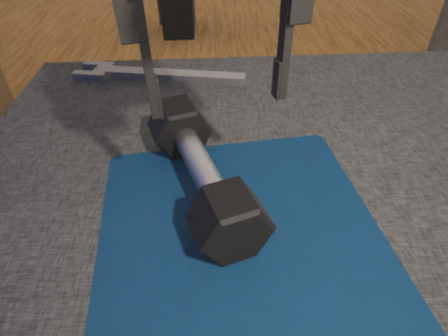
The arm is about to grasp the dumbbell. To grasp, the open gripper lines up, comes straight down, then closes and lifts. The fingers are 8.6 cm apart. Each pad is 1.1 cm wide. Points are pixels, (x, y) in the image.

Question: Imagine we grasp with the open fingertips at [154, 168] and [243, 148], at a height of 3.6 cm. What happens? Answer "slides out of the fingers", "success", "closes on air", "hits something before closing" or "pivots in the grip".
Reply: slides out of the fingers
